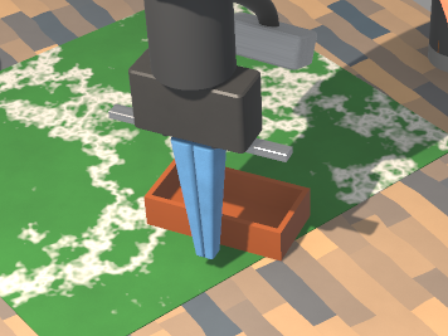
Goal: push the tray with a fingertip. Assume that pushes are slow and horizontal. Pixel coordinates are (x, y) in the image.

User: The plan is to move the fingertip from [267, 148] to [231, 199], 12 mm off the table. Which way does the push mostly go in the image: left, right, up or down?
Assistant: down

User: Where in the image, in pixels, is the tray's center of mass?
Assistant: [228, 209]

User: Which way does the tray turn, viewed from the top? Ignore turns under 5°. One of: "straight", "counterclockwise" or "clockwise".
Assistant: straight
